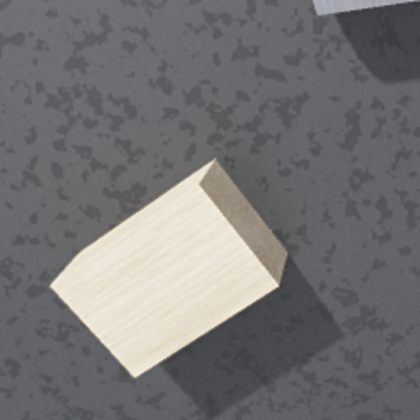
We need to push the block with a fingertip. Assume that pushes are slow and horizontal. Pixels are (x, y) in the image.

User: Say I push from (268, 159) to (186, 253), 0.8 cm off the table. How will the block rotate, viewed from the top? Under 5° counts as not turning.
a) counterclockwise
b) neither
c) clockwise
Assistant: b
